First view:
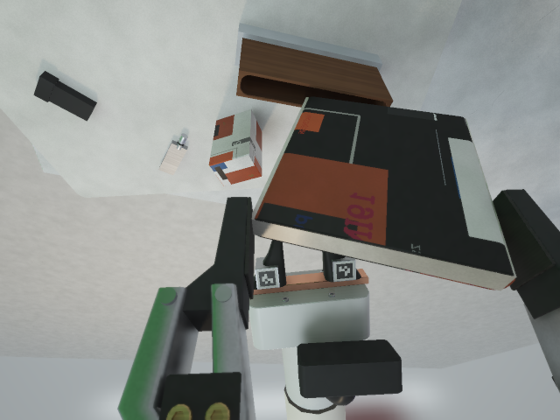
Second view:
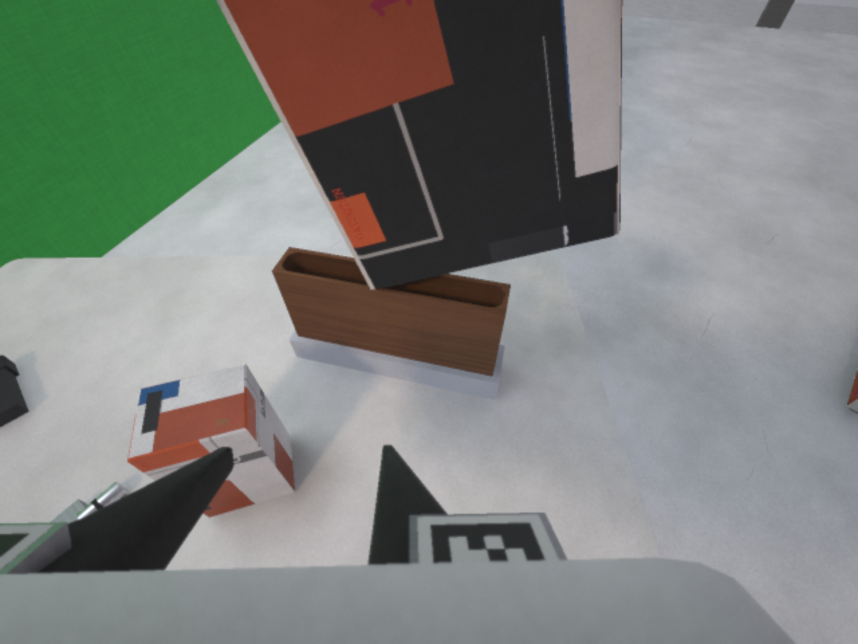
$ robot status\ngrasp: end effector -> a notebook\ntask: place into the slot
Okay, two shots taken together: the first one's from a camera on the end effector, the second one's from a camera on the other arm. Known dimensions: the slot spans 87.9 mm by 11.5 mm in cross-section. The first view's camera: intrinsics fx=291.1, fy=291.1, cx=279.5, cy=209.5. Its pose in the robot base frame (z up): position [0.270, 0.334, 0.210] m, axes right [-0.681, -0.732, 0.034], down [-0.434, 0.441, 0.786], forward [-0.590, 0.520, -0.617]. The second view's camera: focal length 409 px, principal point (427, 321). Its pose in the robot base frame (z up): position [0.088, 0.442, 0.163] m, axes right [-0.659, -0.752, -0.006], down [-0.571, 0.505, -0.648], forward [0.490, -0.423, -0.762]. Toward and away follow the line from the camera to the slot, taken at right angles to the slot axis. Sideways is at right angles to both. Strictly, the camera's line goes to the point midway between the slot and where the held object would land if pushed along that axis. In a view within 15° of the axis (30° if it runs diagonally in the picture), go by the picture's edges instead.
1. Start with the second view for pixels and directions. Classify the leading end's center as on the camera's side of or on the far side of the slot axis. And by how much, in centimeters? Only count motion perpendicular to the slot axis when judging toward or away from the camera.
camera's side, 0.30 cm

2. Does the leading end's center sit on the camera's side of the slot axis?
yes

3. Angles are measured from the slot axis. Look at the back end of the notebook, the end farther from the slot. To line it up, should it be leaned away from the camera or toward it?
Toward it

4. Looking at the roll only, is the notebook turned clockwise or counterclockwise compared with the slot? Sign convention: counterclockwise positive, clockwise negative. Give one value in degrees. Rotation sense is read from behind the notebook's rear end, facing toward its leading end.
+13

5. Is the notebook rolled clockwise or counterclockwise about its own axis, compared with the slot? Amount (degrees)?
counterclockwise, 13 deg

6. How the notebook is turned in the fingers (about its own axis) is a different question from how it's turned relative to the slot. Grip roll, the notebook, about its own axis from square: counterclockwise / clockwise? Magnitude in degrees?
clockwise, 1 deg

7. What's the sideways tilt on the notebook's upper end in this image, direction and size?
Left, 17°

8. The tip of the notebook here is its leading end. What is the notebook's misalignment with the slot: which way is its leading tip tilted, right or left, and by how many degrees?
Right, 17 degrees
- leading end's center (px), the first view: (381, 114)
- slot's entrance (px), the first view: (316, 98)
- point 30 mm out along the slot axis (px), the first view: (322, 130)
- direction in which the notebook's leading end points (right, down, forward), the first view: [0.27, -0.70, 0.66]
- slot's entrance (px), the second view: (389, 277)
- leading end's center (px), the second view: (486, 256)
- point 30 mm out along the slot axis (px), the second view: (382, 210)
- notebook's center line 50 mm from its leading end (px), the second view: (448, 109)
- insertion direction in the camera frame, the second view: [0.01, 0.65, 0.76]
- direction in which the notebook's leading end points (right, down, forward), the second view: [0.30, 0.69, 0.66]
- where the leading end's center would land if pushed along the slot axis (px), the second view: (482, 283)
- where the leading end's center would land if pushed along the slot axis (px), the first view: (375, 101)
